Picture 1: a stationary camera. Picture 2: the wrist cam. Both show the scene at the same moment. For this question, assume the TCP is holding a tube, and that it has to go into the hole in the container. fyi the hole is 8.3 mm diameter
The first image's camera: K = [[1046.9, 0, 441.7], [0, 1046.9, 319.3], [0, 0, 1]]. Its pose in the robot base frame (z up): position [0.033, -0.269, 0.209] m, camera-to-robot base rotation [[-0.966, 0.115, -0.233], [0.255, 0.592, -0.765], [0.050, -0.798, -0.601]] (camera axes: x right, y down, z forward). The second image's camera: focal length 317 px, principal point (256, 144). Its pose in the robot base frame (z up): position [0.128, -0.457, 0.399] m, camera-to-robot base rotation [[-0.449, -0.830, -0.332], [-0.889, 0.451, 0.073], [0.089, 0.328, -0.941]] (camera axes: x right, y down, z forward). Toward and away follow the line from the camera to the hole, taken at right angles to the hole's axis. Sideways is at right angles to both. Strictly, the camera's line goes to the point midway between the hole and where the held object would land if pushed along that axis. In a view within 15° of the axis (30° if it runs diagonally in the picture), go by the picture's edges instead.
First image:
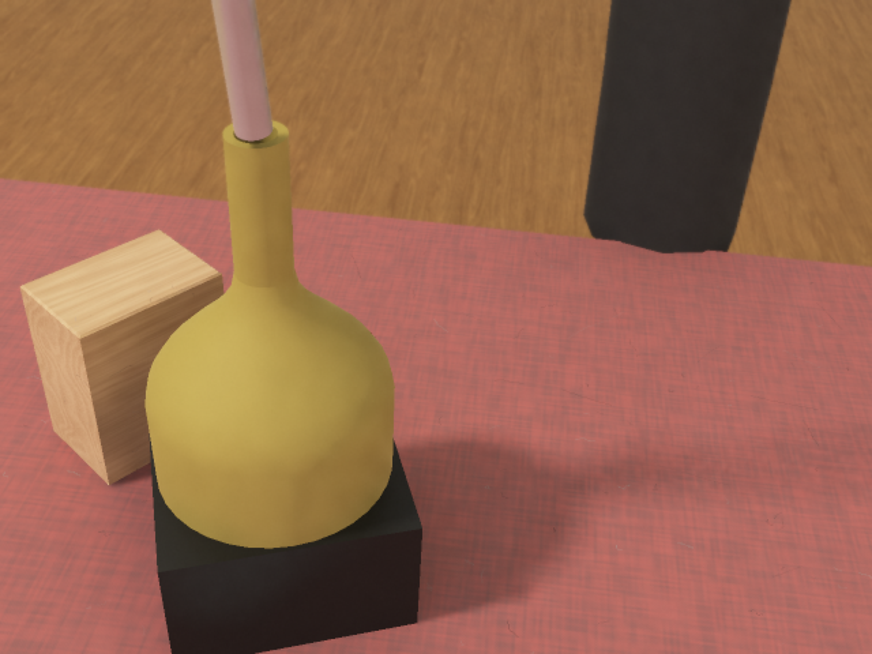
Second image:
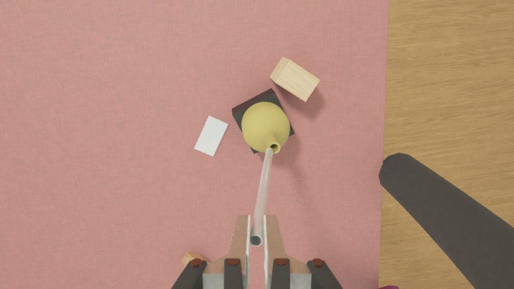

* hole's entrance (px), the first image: (255, 133)
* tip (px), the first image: (253, 129)
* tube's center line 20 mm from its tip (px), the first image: (238, 31)
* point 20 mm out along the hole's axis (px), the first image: (249, 29)
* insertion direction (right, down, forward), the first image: [-0.05, 0.80, 0.60]
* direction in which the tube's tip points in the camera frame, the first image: [0.00, 0.68, 0.73]
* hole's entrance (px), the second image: (274, 148)
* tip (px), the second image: (269, 150)
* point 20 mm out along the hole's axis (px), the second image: (277, 155)
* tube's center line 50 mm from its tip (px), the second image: (266, 172)
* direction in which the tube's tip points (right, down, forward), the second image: [0.09, -0.32, 0.94]
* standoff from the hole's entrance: 3.4 mm
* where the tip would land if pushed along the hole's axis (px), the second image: (269, 149)
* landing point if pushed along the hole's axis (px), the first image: (254, 145)
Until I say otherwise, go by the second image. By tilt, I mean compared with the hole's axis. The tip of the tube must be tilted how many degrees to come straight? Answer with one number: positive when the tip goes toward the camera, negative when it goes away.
+4°
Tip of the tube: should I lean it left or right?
Left.
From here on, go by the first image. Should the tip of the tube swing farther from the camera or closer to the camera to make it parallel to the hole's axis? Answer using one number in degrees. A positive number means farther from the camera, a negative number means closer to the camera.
-9
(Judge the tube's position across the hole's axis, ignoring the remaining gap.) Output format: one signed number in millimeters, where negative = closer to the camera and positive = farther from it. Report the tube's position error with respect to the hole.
-5.0
